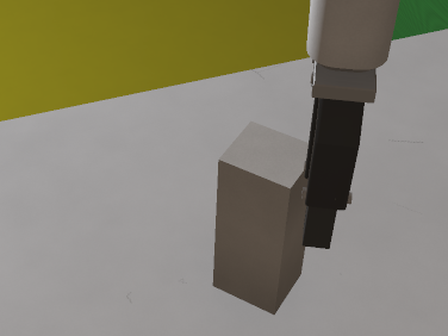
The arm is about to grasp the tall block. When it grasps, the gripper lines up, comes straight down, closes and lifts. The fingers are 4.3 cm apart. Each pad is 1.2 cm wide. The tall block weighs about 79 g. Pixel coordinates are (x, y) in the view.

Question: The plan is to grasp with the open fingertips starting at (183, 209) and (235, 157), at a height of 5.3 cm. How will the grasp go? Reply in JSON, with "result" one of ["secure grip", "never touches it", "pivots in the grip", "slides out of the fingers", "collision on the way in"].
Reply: {"result": "never touches it"}
